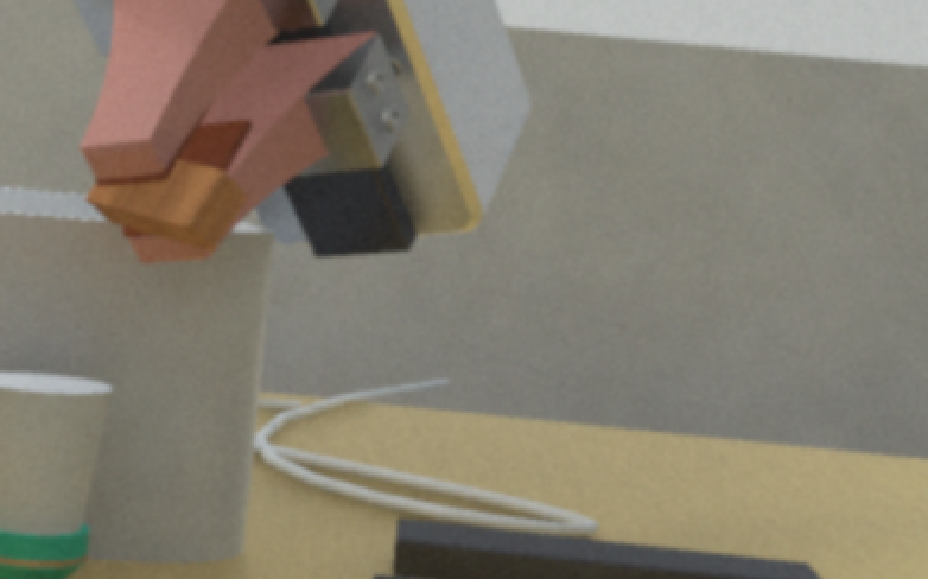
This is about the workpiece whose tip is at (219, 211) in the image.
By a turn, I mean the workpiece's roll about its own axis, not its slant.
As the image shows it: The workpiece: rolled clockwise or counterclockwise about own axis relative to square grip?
counterclockwise
